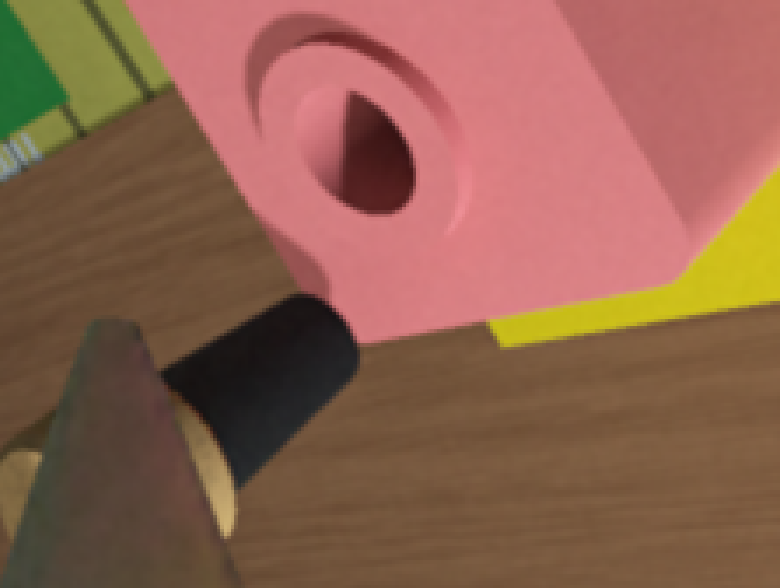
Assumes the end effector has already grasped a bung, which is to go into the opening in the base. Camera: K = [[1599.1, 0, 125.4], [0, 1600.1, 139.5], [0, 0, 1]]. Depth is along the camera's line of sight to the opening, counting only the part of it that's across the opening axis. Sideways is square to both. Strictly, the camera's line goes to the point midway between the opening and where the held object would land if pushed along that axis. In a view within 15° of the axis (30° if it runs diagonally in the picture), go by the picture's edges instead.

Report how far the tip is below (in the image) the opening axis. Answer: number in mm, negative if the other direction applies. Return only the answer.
11.4
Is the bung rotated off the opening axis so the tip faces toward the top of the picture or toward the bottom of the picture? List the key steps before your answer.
Tip at [317, 339]
20 mm back along its center line: [190, 436]
If it were straight, that would be at [192, 454]
The difference has a component of 15.3 px toward the top of the picture
At about 10.59 px/mm, that's 15.3 / 10.59 = 1.4 mm
Its back end leans asin(1.4 / 20) = 4° that way, so its tip points toward the bottom of the picture
So: Down
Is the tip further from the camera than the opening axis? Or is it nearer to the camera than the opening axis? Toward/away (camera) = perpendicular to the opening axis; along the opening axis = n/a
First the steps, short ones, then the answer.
Tip at [317, 339], opening at [354, 152]
Gap along the axis ≈ 2.1 mm
Pushed straight in, it lands at [329, 328]
Its miss has a component of 134.6 px further from the camera
Scale that way ≈ 6.26 px/mm
Offset = 134.6 / 6.26 = 21.5 mm
So: Further
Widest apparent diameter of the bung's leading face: 105 px
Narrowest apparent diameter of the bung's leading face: 67 px
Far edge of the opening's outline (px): [320, 184]
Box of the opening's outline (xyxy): [295, 86, 416, 215]
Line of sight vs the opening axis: 49 deg
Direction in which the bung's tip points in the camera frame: [0.68, -0.38, 0.62]
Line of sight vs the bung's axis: 50 deg
